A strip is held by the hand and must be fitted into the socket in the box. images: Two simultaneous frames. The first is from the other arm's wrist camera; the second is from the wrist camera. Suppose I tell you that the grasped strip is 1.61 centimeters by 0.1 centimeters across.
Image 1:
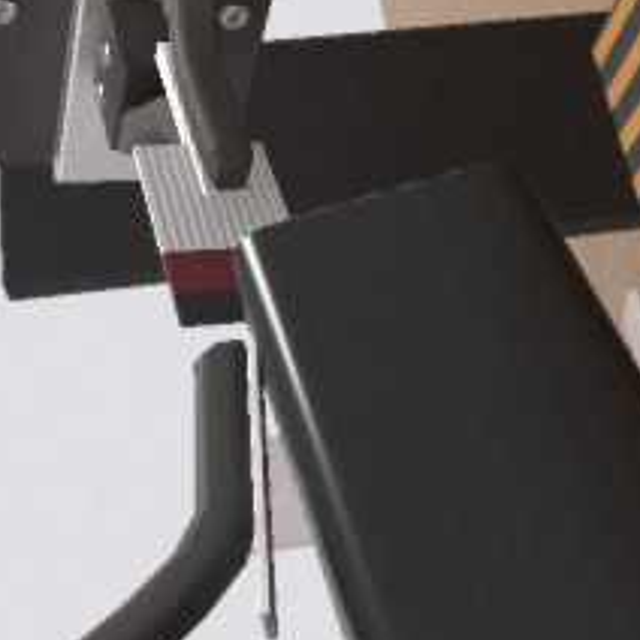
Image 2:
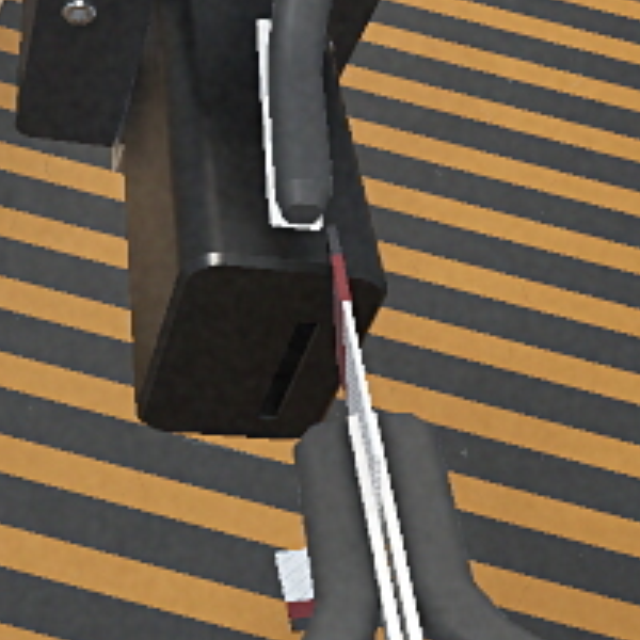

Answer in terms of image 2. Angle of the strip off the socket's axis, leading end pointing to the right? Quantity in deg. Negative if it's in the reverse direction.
0
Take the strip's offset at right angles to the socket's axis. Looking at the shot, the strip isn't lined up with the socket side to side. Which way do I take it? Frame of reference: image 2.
Left
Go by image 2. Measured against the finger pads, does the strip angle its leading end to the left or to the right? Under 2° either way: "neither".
neither
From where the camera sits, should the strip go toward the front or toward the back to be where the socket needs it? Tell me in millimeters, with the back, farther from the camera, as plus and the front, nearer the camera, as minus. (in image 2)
+15.2 mm
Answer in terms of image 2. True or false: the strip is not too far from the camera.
True
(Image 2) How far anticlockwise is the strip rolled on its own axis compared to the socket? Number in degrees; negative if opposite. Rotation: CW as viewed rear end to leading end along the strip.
20
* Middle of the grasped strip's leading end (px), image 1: x=253, y=319
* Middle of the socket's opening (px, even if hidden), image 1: x=401, y=278
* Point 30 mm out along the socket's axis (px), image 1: x=322, y=99
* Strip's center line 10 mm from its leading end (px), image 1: x=231, y=251
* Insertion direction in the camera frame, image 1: [0.29, 0.69, -0.66]
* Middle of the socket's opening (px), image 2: x=287, y=373
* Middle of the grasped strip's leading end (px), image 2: x=333, y=279
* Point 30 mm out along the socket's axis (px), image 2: x=324, y=613
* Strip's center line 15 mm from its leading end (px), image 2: x=356, y=393
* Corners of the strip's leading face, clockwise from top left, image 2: x=325, y=226, x=335, y=225, x=340, y=327, x=331, y=328
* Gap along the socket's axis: 0.4 mm
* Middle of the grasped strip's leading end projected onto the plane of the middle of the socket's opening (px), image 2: x=332, y=276
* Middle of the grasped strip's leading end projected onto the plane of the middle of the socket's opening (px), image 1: x=254, y=322
